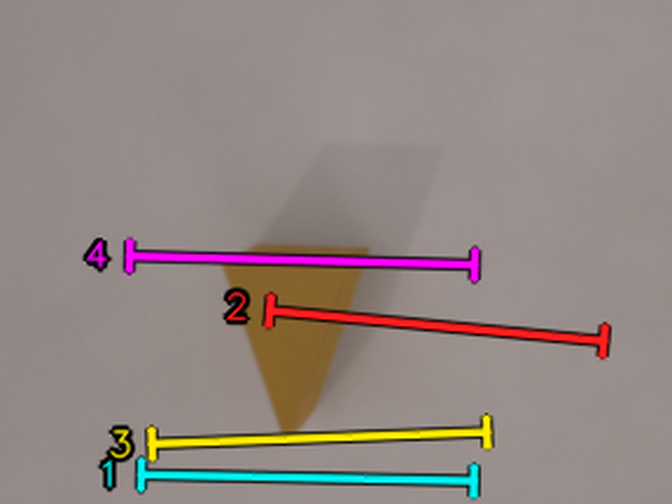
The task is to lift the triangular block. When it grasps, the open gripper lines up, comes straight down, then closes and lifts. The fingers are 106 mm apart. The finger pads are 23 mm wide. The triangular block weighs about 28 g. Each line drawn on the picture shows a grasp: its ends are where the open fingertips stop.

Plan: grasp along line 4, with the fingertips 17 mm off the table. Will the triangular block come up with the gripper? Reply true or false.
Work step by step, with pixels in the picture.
Open fingertips: (129, 256) and (474, 264)
Way in: clear.
The fingers overlap it by 13 mm from their tips.
Width at the pads: 36 mm
Once gripped, the pads press on it head-on.
Weight: about 28 g
Center of mass: (300, 313), 15 mm horizontally from the middle of where it's gripped
The pads can hold that.
Answer: true
